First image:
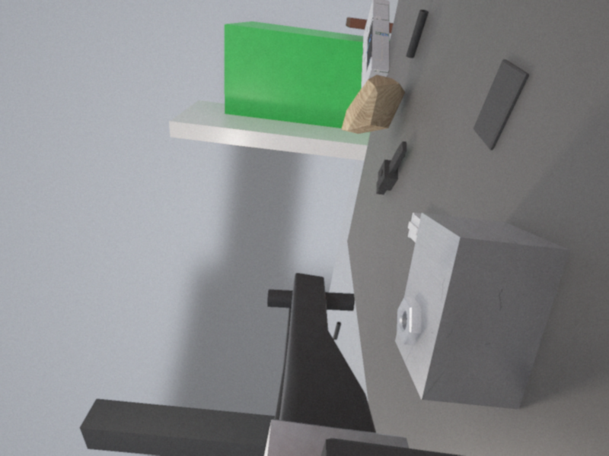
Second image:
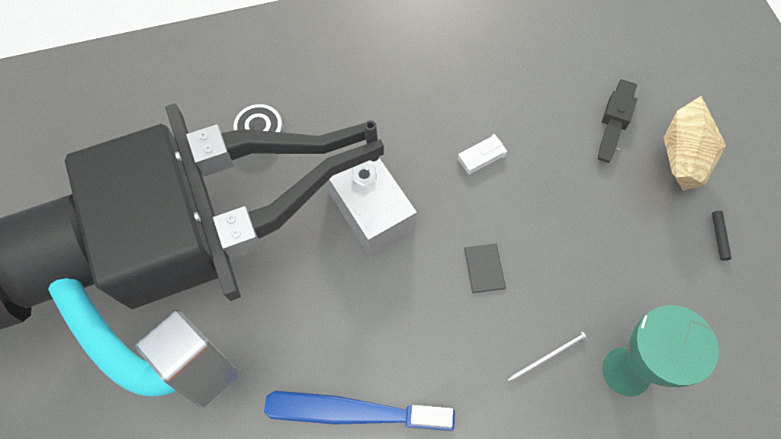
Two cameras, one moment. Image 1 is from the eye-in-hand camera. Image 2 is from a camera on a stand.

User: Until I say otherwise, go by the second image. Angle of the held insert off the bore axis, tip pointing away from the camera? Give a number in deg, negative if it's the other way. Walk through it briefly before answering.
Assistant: Tip at (373, 156)
20 mm back along its center line: (371, 136)
If it were straight, that would be at (372, 138)
The difference has a component of 2.1 px further from the camera
At about 1.66 px/mm, that's 2.1 / 1.66 = 1.3 mm
Its rear end leans asin(1.3 / 20) = 4° that way, so its tip points nearer to the camera
Answer: -4
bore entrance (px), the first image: (403, 320)
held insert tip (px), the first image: (353, 302)
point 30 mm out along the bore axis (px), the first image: (314, 310)
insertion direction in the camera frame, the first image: [0.99, 0.11, 0.03]
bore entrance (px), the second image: (364, 173)
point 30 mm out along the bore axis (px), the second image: (361, 147)
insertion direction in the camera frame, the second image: [0.01, 0.40, 0.92]
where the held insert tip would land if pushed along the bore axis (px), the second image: (374, 170)
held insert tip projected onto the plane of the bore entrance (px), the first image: (399, 307)
